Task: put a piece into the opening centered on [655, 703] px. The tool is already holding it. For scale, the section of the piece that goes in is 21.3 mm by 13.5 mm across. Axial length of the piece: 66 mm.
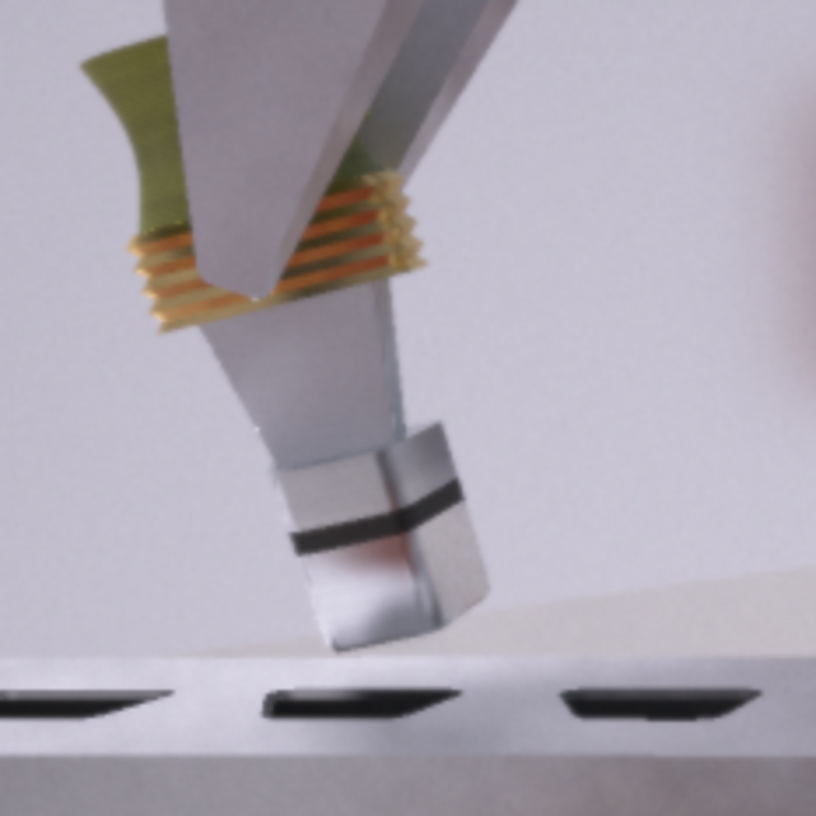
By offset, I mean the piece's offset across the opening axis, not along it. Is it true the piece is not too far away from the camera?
No

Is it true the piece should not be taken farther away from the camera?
Yes

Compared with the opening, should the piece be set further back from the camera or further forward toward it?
Further forward

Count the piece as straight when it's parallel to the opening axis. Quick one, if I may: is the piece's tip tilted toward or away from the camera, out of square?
Away

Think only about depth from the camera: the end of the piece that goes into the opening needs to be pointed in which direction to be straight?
Toward the camera

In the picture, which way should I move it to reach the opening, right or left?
right

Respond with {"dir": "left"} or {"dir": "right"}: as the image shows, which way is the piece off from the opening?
{"dir": "left"}

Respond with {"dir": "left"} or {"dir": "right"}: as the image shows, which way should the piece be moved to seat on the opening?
{"dir": "right"}

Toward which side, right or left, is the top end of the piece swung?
left

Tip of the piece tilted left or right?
Right
